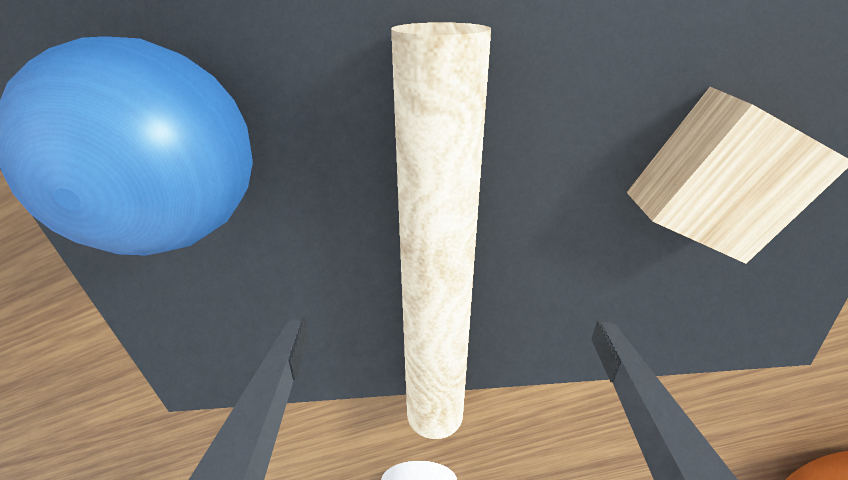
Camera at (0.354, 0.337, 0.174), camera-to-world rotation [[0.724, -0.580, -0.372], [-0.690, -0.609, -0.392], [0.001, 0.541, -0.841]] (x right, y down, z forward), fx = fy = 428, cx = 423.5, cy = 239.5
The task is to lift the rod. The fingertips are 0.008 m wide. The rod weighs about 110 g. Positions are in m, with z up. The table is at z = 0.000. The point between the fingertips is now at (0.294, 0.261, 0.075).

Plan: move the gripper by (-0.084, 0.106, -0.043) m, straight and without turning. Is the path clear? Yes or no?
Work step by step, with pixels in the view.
Path of the gripper's tip: (451, 328) to (93, 211)
Height above the table: 0.075 m to 0.032 m
After 0.133 m, a finger hits the ball at (231, 212).
Answer: No

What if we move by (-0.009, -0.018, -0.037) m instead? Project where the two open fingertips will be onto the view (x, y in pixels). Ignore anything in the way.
(347, 297) and (566, 299)

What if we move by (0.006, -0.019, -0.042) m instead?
(378, 271) and (598, 273)

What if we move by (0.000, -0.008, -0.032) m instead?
(342, 279) and (577, 281)

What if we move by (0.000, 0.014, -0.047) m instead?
(306, 224) and (535, 226)
